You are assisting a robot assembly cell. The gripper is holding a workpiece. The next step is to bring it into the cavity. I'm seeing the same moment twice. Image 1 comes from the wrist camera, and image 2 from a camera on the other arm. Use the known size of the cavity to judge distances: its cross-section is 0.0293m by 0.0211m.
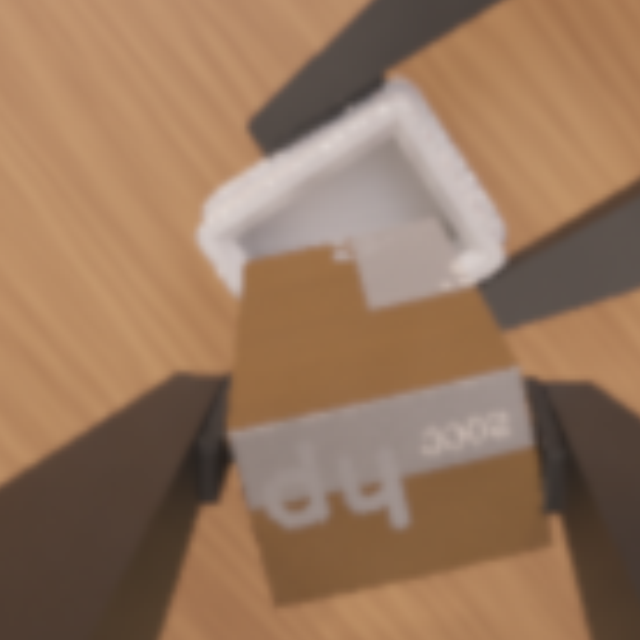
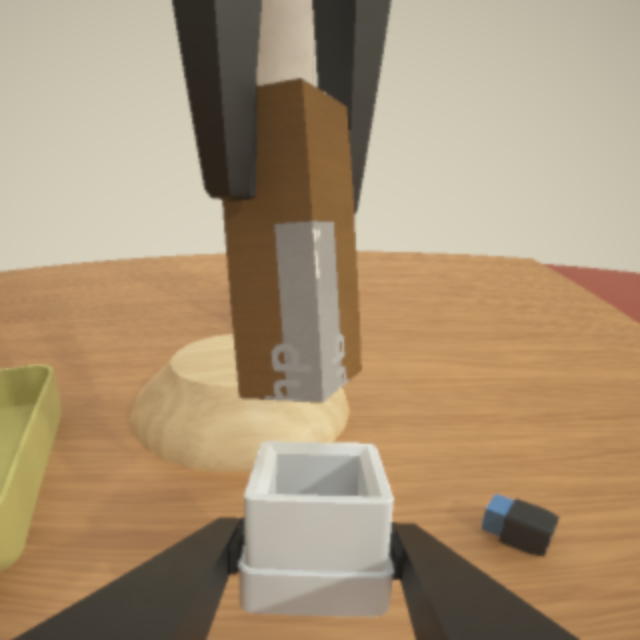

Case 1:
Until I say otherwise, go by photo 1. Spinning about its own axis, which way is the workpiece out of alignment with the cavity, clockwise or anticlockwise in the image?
It's out clockwise.
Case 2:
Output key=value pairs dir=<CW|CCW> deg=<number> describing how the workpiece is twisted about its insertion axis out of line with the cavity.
dir=CW deg=21
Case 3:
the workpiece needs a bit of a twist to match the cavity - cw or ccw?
ccw
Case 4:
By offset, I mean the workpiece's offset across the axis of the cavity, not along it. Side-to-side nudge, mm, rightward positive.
-1.1 mm
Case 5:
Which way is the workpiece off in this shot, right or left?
It's off to the right.
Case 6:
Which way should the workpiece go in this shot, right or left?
It should go left.
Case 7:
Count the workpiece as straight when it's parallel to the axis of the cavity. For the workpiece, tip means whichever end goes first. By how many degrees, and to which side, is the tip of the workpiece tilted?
5° to the left
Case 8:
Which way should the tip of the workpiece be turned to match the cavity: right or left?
Right
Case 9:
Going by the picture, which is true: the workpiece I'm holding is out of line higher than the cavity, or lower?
lower
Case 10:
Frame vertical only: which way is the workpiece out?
Toward the bottom
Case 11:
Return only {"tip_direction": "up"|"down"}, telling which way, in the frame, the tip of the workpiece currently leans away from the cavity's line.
{"tip_direction": "up"}
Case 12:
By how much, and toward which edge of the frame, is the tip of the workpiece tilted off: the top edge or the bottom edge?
2° toward the top edge
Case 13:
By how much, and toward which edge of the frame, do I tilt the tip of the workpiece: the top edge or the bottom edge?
2° toward the bottom edge
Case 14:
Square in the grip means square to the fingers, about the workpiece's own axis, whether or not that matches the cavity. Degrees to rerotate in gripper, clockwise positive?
+13°
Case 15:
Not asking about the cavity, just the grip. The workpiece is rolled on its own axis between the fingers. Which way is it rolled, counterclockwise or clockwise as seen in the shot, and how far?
Counterclockwise, 13°
